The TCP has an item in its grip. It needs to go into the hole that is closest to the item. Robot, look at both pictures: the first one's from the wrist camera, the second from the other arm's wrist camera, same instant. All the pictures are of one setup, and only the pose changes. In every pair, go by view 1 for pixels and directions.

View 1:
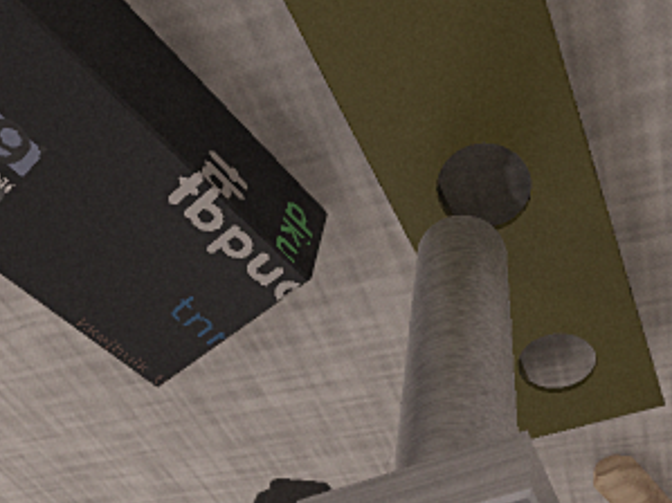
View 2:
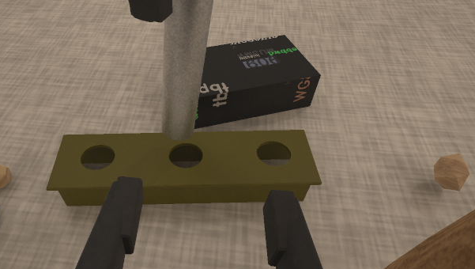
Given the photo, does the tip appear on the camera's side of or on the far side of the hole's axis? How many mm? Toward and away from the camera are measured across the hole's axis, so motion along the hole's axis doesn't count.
far side, 5 mm

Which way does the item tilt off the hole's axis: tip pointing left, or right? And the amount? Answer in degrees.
left, 1 deg

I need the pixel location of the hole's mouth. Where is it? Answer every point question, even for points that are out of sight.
[483, 189]

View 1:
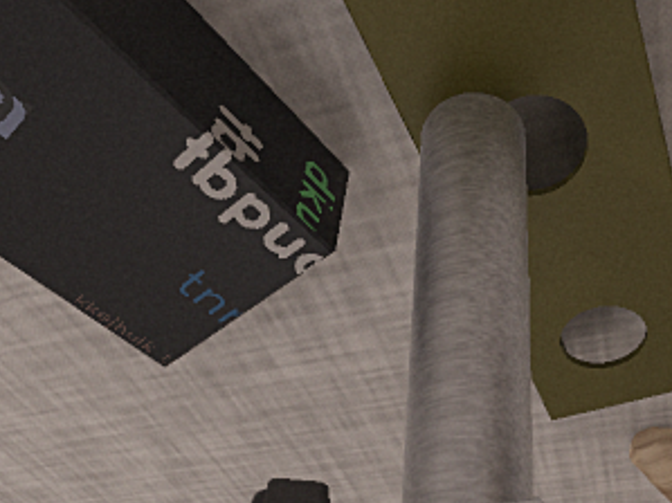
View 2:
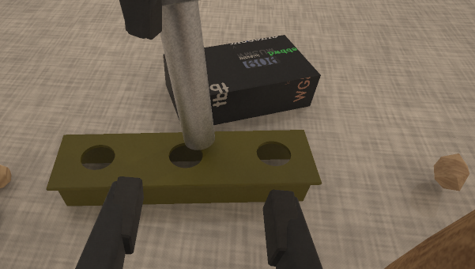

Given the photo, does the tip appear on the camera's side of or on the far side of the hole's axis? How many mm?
camera's side, 4 mm

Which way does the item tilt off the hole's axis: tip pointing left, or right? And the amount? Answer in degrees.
0 deg

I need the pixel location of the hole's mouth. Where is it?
[533, 148]

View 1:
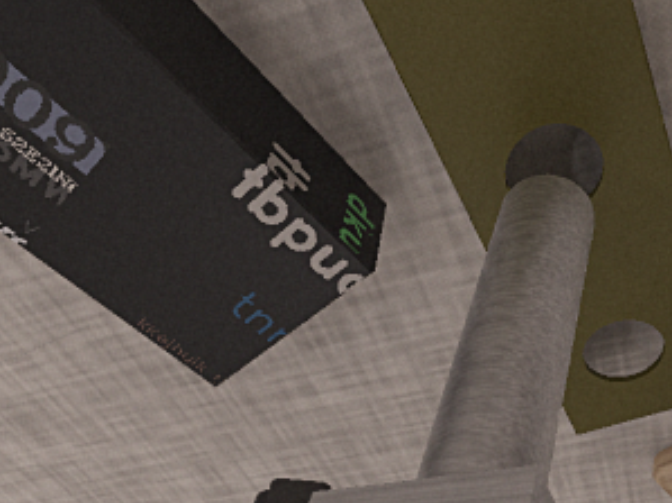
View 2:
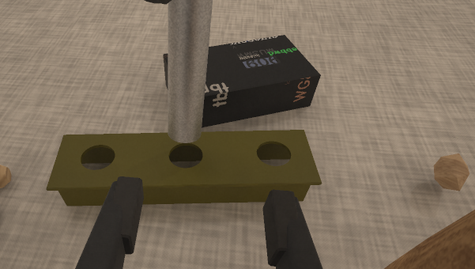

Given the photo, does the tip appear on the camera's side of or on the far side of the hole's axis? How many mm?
far side, 1 mm

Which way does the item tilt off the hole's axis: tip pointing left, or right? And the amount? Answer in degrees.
right, 9 deg

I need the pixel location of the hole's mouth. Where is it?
[554, 172]

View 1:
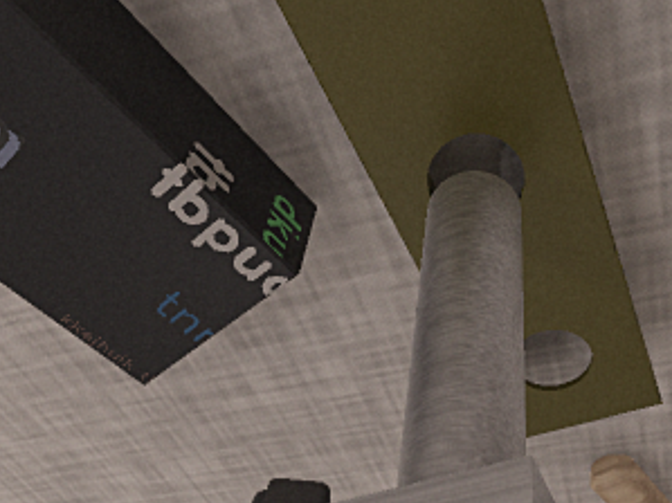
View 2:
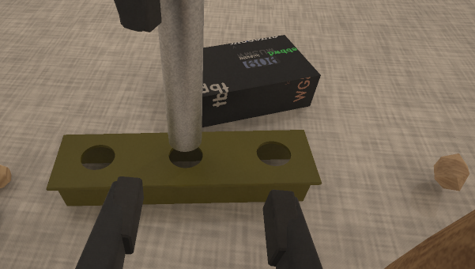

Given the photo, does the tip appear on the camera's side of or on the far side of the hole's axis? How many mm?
0 mm

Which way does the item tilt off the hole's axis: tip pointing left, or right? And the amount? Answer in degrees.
0 deg

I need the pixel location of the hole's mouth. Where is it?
[475, 181]
